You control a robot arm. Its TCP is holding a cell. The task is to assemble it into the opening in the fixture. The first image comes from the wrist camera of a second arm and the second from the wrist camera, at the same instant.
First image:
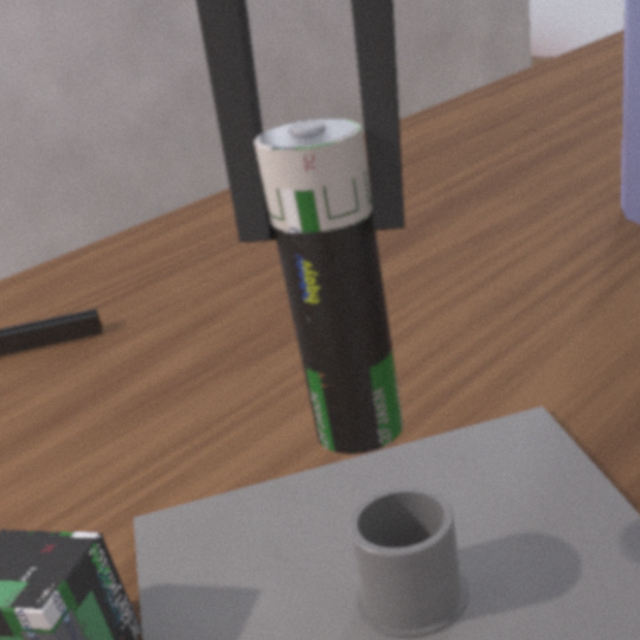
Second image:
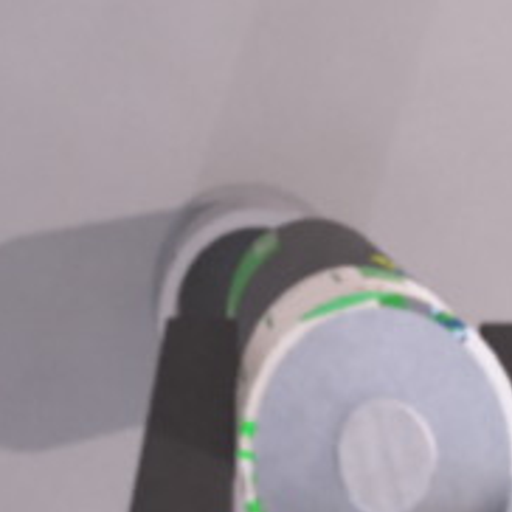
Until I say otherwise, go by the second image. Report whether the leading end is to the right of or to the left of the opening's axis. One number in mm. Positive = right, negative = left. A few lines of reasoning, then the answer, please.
Leading end at (314, 313), opening at (256, 318)
Gap along the axis ≈ 32.3 mm
Pushed straight in, it lands at (298, 281)
Its miss has a component of 42.5 px right
Scale that way ≈ 7.01 px/mm
Offset = 42.5 / 7.01 = 6.1 mm
Answer: 6.1
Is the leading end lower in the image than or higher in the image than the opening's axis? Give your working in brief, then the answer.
Leading end at (314, 313), opening at (256, 318)
Gap along the axis ≈ 32.3 mm
Pushed straight in, it lands at (298, 281)
Its miss has a component of 37.3 px toward the top of the picture
Scale that way ≈ 7.94 px/mm
Offset = 37.3 / 7.94 = 4.7 mm
Answer: higher
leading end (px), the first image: (360, 430)
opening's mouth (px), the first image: (400, 518)
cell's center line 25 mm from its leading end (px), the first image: (344, 338)
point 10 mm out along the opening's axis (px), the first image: (396, 489)
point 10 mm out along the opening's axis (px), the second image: (259, 329)
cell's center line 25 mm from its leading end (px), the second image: (332, 348)
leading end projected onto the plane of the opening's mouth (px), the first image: (378, 532)
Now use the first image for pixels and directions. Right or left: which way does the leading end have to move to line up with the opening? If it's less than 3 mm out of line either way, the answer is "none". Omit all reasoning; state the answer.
right
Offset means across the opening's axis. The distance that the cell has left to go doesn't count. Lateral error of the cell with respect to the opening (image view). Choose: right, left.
Left
